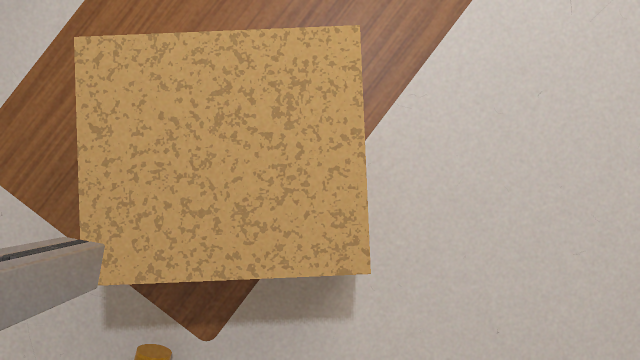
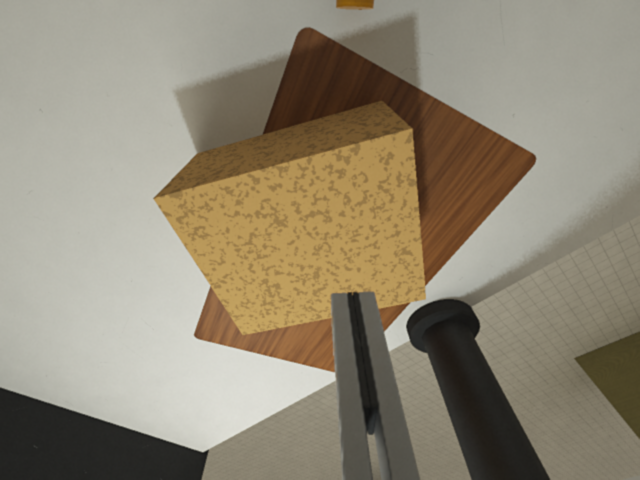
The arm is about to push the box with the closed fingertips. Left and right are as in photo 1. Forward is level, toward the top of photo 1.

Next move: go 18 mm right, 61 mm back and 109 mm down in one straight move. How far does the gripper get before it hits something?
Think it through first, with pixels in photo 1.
Path of the gripper's tip: (80, 262) to (207, 337)
Height above the table: 184 mm to 75 mm
Nothing is in the way.
Answer: All the way
